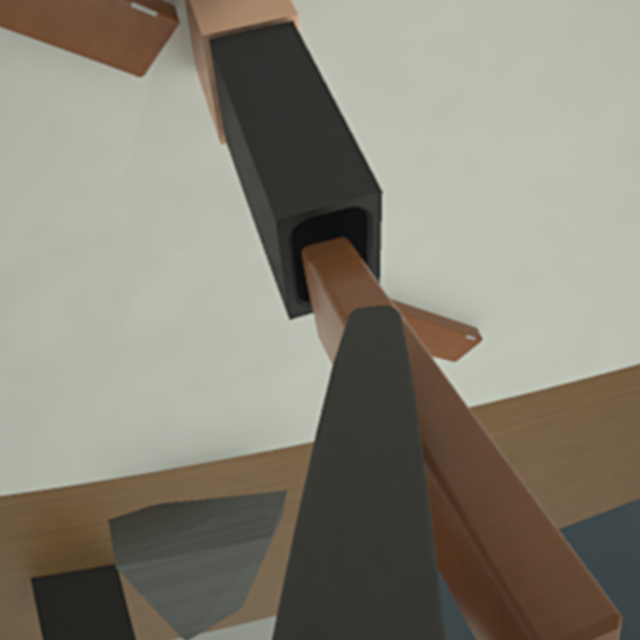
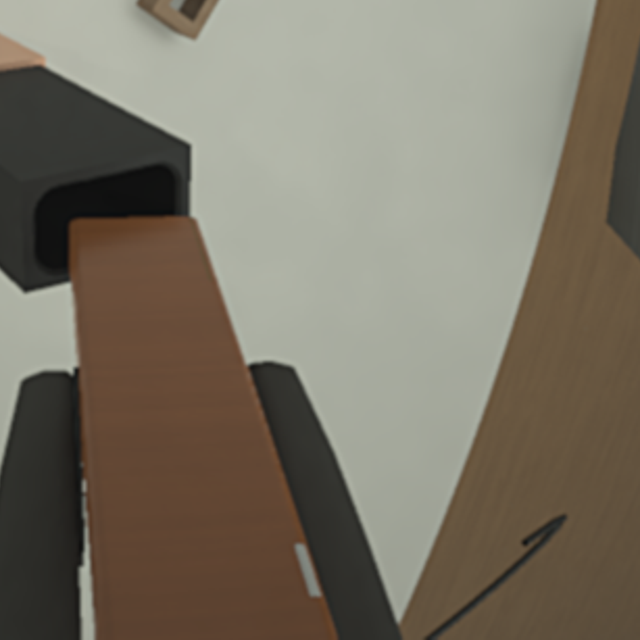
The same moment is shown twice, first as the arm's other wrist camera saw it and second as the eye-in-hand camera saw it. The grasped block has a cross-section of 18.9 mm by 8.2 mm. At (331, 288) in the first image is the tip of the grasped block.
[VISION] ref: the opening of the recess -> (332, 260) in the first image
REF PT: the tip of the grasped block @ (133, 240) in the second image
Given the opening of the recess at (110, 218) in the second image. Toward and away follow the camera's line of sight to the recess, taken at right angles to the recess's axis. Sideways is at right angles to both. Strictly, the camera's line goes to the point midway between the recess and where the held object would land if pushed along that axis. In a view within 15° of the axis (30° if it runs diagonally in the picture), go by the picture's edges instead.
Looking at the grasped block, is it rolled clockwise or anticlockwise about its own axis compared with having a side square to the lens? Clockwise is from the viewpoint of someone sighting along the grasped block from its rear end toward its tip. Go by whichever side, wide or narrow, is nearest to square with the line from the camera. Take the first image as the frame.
Clockwise
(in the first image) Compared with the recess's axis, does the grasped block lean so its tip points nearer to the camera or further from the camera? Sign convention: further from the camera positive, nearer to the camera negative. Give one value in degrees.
25
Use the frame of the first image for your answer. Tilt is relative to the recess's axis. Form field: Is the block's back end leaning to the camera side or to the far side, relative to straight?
The back end leans 25° to the camera side.
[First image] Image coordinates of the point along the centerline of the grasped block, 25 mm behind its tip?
(375, 362)
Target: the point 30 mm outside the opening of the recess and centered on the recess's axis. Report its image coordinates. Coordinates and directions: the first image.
(394, 402)
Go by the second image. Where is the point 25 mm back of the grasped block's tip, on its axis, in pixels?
(150, 326)
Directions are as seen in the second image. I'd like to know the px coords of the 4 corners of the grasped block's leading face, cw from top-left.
(75, 222), (191, 219), (189, 257), (75, 260)
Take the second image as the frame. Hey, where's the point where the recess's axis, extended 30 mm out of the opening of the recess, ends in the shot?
(226, 299)
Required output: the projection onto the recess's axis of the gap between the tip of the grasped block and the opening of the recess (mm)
4.9
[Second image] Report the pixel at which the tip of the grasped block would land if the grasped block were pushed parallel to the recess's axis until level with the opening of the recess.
(116, 228)
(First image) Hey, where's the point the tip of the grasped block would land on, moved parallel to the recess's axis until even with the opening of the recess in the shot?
(322, 267)
